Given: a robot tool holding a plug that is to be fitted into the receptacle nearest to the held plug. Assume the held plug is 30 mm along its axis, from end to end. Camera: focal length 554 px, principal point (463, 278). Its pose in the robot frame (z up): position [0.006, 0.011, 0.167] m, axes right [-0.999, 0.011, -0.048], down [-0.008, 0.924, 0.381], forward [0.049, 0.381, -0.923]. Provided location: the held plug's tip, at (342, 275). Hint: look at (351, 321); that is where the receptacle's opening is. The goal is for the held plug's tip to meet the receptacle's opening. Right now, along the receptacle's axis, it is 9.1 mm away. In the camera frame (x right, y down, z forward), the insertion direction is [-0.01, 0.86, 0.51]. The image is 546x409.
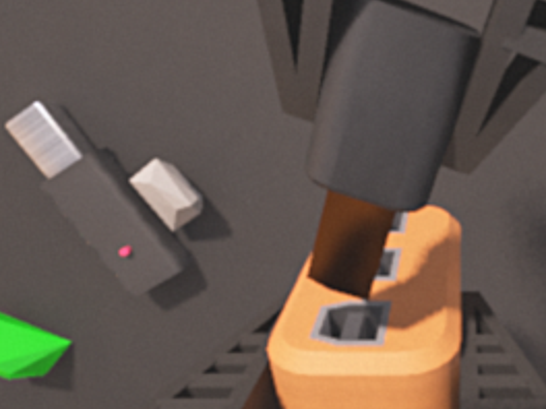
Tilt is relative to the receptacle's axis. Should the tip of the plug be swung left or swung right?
It should be swung right.
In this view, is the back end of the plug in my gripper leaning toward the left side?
No
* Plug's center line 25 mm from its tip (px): (402, 61)
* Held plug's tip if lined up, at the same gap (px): (344, 260)
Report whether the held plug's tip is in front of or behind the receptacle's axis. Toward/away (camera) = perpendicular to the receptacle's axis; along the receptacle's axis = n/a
In front
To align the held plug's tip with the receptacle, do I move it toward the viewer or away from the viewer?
Away
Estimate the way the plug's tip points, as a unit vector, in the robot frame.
[0.35, 0.93, -0.10]
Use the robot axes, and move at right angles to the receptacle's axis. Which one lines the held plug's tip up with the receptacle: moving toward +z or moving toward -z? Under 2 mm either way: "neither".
-z
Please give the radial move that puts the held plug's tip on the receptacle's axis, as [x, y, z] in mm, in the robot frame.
[0.6, -0.5, -3.6]
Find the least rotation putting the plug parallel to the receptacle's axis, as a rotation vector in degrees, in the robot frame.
[-2, 3, 19]
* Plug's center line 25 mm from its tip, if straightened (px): (314, 46)
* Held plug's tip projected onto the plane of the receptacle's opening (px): (350, 338)
